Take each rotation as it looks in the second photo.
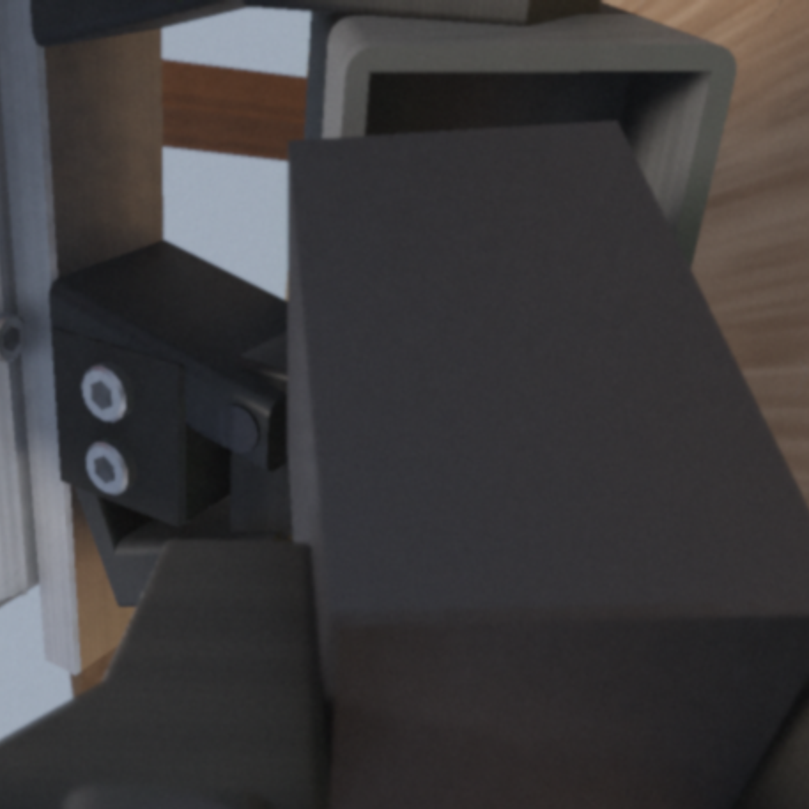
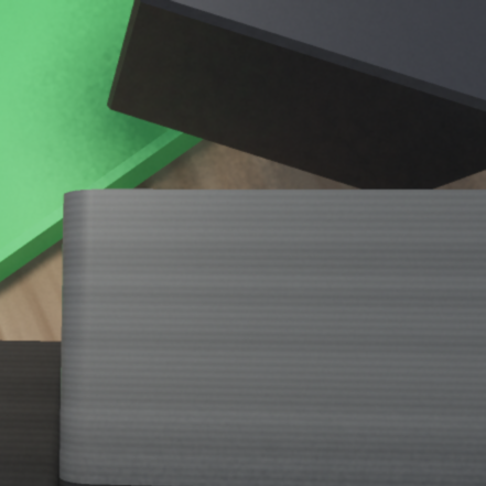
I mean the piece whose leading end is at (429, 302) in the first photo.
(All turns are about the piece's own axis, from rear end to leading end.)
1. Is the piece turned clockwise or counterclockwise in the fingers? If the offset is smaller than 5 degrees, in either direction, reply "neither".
neither
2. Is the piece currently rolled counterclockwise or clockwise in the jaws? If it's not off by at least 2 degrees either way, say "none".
clockwise
